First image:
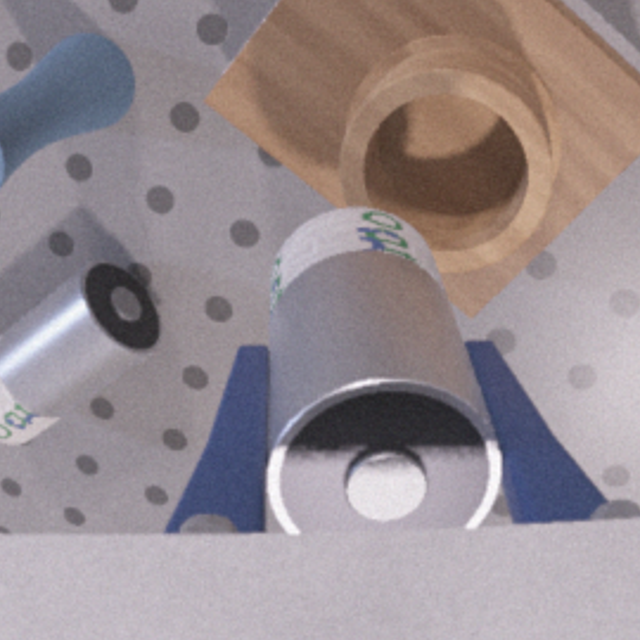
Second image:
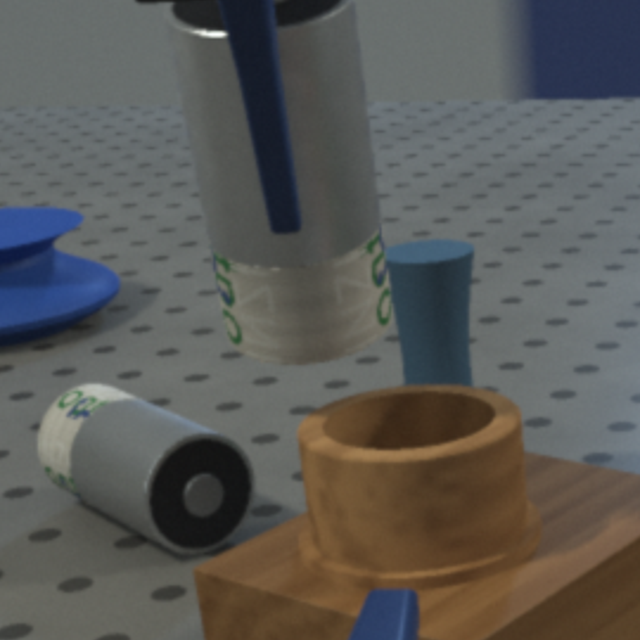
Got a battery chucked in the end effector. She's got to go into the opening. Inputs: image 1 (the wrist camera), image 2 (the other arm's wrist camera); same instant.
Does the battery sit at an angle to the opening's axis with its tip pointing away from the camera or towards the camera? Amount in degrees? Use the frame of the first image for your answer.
3° away

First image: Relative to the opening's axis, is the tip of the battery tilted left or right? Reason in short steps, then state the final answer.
Tip at [354, 285]
50 mm back along its center line: [385, 482]
If it were straight, that would be at [279, 476]
The difference has a component of 102.5 px right
At about 9.13 px/mm, that's 102.5 / 9.13 = 11.2 mm
Its tail end leans asin(11.2 / 50) = 13° that way, so its tip points left
Final answer: left

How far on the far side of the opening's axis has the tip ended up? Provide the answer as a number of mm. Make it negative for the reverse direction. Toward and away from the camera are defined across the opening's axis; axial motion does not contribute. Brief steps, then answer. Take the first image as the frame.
The first image: tip at [354, 285], opening at [445, 174]
The second image: tip at [310, 323], opening at [409, 419]
Let g be the gap along the axis, d the offset away from the first image's camera, and s the offset to the right in the first image
s ≈ -8.3 mm
In the first image it looks 19.8 mm out along the axis: 0.32 g + 0.94 d + 0.08 s = 19.8
In the second image it looks 16.2 mm out along the axis: 0.95 g + 0.1 d - 0.31 s = 16.2
Solving: g = 12.5 mm, d = 17.5 mm
Final answer: 17.5

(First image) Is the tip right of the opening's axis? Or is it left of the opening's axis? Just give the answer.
left

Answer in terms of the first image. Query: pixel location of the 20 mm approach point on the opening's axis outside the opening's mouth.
[435, 219]

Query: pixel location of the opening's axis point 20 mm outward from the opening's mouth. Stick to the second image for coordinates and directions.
[396, 290]

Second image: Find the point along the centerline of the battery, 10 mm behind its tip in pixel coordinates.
[301, 265]

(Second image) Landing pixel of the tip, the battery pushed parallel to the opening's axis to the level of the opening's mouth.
[319, 400]

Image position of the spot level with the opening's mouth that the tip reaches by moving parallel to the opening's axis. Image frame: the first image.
[366, 253]
